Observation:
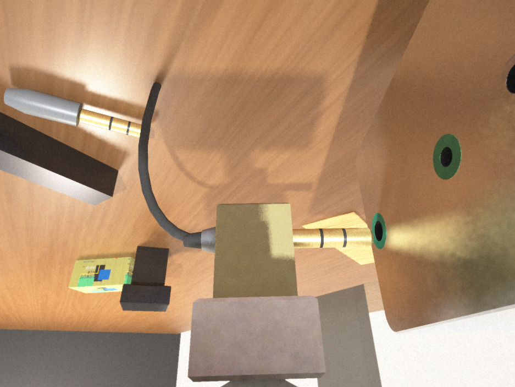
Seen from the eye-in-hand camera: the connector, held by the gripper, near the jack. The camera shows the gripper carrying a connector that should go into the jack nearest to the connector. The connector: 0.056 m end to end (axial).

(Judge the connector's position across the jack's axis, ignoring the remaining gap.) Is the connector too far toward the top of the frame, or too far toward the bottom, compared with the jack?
Too far toward the bottom

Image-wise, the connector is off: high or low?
Low
